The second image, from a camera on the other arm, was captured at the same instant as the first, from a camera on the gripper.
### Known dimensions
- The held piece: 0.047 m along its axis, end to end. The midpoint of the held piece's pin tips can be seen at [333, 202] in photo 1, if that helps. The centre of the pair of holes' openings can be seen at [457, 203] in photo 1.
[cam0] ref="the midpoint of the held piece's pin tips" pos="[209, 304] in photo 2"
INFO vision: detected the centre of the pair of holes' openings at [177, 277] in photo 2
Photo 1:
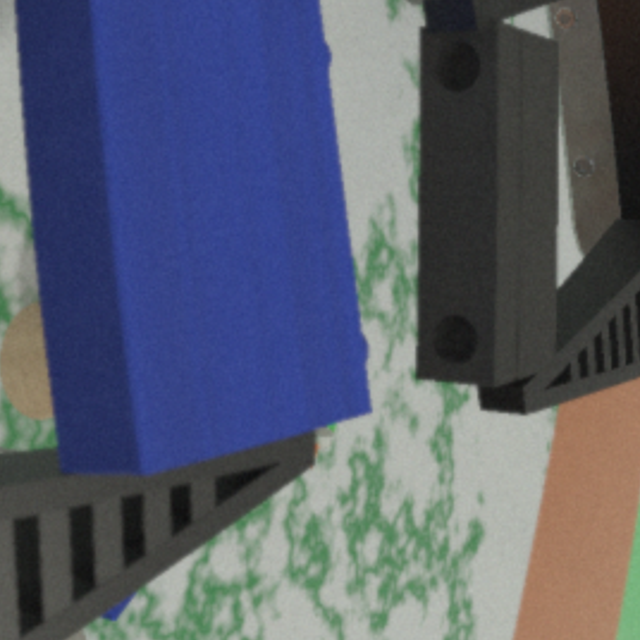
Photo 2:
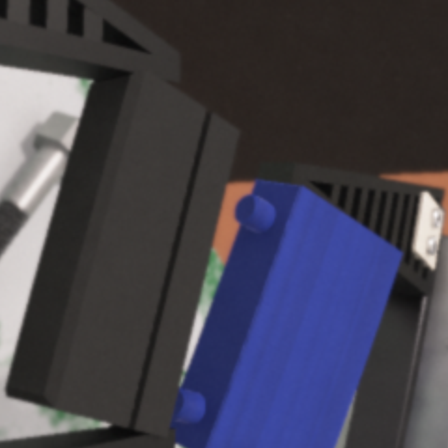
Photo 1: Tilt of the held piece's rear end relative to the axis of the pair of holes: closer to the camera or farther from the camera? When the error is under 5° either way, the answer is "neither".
neither
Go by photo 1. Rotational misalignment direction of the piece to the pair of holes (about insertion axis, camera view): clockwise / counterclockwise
counterclockwise
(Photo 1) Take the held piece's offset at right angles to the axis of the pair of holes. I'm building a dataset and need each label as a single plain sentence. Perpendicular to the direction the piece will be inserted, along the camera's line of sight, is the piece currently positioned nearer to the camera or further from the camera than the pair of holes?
It is positioned further from the camera.
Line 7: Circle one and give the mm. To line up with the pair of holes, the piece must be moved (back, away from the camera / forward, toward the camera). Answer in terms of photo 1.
Forward, toward the camera, 9 mm
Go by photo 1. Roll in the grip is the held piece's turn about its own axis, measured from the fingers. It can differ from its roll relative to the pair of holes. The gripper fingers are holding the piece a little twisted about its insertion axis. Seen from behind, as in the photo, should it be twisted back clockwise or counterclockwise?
Clockwise
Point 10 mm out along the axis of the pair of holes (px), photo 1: [422, 202]
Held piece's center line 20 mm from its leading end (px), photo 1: [237, 201]
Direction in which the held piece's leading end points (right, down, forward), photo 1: [0.56, 0.01, 0.83]
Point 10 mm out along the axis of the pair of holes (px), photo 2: [216, 294]
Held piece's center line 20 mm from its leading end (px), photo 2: [273, 331]
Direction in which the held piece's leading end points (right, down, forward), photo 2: [-0.66, -0.32, -0.68]
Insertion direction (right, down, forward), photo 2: [-0.66, -0.32, -0.68]
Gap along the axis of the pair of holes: 18 mm
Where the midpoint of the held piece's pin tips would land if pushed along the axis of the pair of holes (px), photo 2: [141, 275]
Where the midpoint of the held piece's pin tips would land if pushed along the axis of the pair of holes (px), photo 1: [403, 203]
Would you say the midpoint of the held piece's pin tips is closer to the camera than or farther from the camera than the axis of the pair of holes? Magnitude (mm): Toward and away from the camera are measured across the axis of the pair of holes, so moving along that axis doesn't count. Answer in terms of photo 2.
9 mm farther
